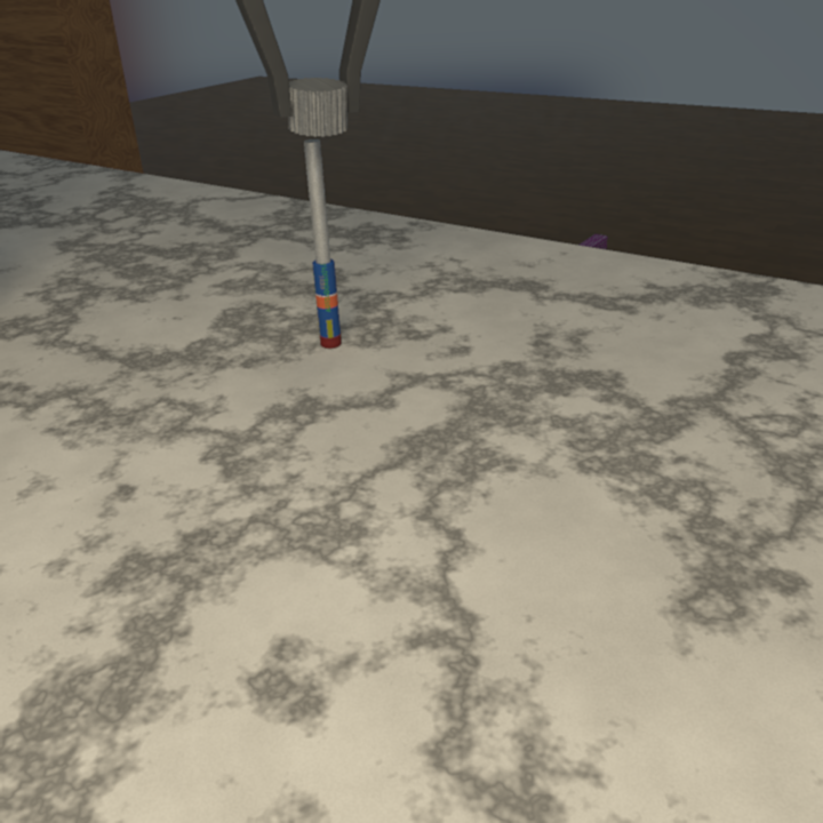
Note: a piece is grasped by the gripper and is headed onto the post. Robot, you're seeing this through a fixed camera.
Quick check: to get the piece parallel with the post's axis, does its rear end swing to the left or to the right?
Left
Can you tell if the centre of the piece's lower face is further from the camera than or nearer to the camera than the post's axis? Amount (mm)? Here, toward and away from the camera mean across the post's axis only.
Hard to tell from this view: probably between 20 mm nearer and 7 mm nearer. A closer look or another angle would help.
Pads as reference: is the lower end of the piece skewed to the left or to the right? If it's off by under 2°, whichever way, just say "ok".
ok
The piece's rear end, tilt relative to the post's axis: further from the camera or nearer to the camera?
Nearer
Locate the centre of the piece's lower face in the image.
(318, 128)
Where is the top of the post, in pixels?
(311, 141)
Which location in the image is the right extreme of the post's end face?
(319, 140)
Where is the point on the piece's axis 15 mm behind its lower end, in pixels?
(317, 98)
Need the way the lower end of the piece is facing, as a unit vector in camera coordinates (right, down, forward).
[-0.03, 0.83, 0.56]
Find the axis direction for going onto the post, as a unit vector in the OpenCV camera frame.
[0.04, 0.87, 0.49]
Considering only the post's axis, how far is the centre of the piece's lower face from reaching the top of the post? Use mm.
9 mm
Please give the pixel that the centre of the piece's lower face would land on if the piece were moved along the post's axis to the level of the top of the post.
(319, 146)
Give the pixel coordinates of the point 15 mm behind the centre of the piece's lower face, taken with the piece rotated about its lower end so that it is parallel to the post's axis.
(315, 97)
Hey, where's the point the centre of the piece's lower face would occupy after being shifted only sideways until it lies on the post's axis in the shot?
(310, 123)
